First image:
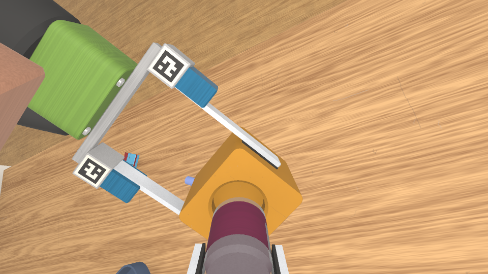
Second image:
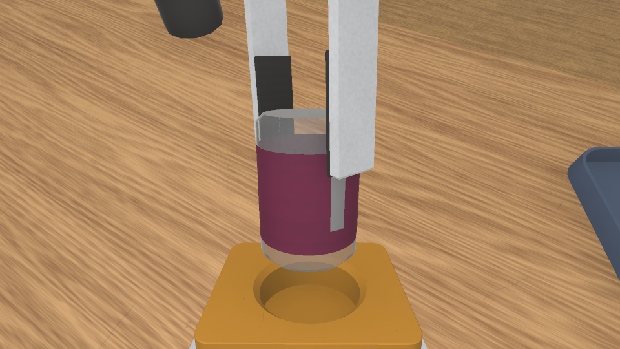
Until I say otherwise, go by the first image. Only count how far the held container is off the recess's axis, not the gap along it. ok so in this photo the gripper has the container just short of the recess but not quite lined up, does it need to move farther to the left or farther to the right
farther to the left
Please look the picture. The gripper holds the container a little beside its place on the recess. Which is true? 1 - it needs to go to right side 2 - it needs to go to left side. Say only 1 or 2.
2
